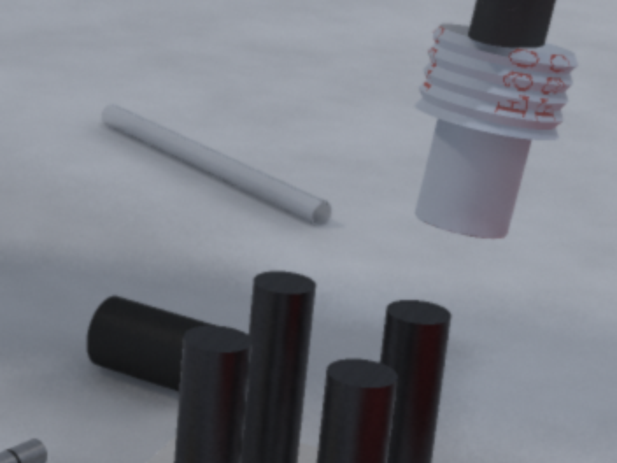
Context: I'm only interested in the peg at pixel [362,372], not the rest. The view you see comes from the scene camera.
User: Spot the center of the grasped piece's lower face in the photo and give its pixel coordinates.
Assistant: [460, 225]

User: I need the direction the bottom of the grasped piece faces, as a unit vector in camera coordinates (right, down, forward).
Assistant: [-0.19, 0.95, 0.26]

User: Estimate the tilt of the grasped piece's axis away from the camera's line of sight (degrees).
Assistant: 79

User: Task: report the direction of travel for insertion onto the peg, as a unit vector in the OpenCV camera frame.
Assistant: [-0.06, 0.94, 0.35]

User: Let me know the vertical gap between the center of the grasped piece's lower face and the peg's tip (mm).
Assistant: 24.9

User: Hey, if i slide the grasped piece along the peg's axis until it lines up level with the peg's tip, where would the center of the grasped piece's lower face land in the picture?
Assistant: [443, 351]

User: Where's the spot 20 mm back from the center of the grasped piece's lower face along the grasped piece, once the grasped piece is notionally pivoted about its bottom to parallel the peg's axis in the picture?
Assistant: [474, 118]

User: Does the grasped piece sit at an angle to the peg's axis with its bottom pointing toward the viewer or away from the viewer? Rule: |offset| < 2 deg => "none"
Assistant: toward

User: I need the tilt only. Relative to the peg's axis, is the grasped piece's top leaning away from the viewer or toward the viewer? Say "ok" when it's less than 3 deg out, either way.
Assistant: away

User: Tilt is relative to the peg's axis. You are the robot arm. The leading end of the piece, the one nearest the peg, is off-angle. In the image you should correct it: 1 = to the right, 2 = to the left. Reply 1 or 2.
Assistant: 1

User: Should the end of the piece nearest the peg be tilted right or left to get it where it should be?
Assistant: right

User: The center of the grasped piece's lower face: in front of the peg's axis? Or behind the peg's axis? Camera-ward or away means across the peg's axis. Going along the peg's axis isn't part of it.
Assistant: behind

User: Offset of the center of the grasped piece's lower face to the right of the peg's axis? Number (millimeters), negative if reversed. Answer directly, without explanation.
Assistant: 14.1

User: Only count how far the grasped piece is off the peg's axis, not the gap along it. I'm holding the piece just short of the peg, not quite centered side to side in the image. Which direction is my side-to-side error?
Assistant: Rightward.
